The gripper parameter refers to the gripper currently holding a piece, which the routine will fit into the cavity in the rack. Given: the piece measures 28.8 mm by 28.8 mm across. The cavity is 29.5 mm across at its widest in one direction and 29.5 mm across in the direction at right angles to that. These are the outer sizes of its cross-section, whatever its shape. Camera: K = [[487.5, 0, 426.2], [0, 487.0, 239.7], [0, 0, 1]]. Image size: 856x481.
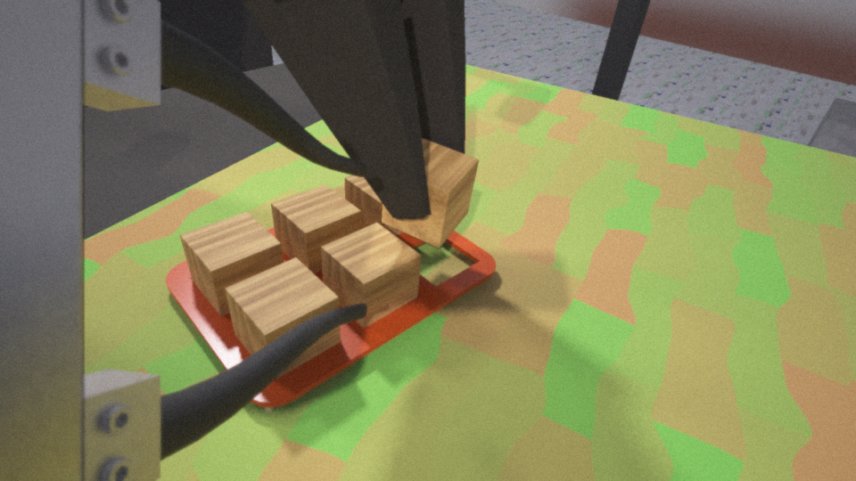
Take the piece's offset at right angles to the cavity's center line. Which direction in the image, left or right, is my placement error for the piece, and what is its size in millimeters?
Left, 7.1 mm

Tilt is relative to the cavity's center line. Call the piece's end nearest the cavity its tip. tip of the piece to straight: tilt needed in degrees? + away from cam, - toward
-5°

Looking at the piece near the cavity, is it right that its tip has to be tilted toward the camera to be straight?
Yes

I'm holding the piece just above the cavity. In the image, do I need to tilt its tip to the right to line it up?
Yes

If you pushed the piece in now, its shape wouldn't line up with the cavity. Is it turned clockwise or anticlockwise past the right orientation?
It's turned anticlockwise past it.

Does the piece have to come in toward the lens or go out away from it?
out

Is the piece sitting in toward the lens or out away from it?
in

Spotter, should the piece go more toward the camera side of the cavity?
No
